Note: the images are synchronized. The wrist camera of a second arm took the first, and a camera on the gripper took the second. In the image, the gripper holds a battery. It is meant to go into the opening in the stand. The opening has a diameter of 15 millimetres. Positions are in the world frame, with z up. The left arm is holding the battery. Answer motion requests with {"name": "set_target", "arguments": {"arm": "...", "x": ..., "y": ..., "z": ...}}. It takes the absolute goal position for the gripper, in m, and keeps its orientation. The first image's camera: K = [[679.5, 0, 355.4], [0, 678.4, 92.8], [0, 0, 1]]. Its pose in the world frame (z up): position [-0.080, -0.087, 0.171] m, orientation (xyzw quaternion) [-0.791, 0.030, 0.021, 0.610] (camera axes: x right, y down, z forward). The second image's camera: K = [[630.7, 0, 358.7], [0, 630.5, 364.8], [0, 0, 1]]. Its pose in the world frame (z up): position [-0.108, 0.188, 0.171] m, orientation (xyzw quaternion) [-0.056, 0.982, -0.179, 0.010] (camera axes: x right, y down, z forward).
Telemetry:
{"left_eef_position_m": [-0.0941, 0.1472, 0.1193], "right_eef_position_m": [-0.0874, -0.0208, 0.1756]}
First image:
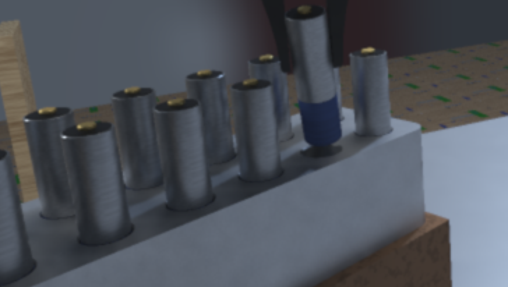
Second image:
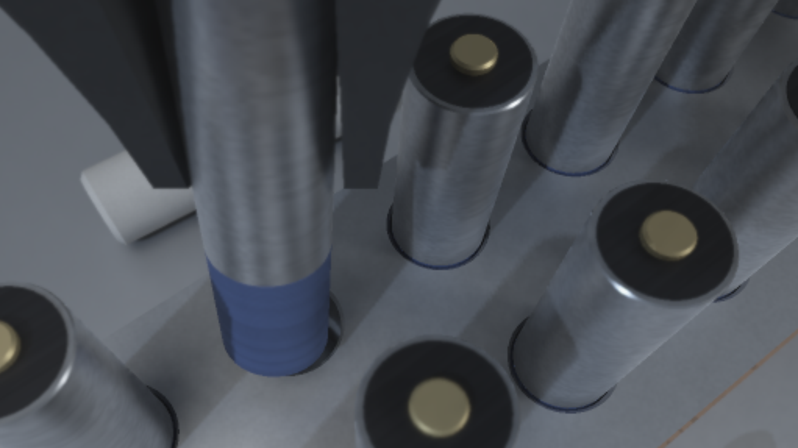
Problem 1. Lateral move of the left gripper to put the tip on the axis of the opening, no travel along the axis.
{"name": "set_target", "arguments": {"arm": "left", "x": -0.0950, "y": 0.1437, "z": 0.1193}}
